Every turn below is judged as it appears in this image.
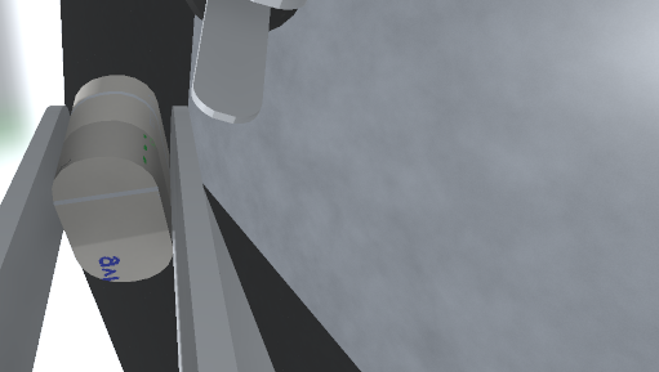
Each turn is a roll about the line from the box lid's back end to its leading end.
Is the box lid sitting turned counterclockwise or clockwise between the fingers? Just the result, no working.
counterclockwise
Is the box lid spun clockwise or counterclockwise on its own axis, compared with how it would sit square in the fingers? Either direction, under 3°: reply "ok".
counterclockwise
